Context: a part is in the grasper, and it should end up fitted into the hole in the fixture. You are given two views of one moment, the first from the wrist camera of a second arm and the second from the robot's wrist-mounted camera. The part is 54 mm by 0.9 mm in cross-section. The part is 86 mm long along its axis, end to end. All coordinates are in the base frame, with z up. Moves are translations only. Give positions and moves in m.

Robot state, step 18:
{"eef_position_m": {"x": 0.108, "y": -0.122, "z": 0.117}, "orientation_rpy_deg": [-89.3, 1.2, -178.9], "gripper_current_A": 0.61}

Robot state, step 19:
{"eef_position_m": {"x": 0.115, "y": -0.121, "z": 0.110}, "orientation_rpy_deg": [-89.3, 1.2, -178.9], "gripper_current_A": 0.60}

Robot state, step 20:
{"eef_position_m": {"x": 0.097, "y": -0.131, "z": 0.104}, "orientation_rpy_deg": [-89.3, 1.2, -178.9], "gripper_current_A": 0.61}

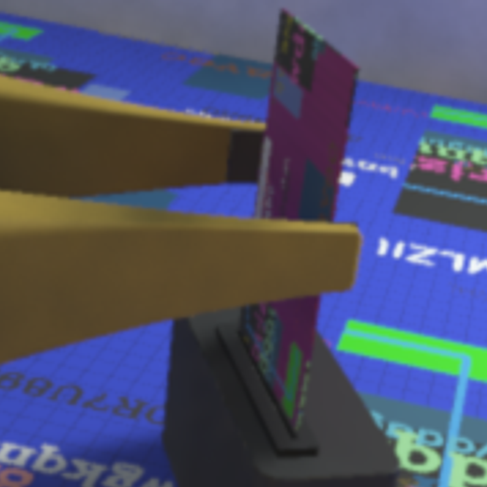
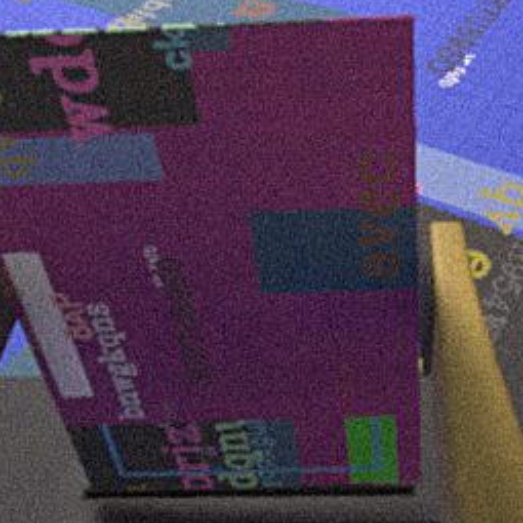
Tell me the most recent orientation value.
[-89.3, 1.2, -178.9]

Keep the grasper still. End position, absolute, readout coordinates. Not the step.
{"x": 0.097, "y": -0.131, "z": 0.104}

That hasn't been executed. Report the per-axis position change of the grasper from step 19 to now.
{"x": -0.018, "y": -0.010, "z": -0.006}

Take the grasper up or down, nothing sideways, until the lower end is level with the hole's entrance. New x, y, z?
{"x": 0.097, "y": -0.131, "z": 0.102}
